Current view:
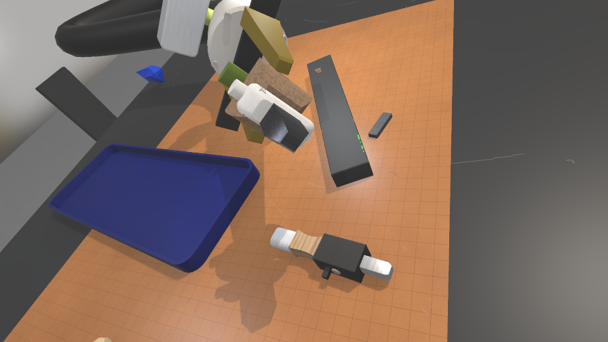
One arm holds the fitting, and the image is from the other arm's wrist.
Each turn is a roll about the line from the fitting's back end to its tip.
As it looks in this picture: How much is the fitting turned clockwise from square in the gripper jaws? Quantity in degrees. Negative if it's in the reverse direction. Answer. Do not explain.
16.3

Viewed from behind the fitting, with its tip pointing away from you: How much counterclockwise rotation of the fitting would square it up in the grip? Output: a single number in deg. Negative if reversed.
-16.3

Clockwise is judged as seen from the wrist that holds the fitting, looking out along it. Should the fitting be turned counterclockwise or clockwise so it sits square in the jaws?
clockwise
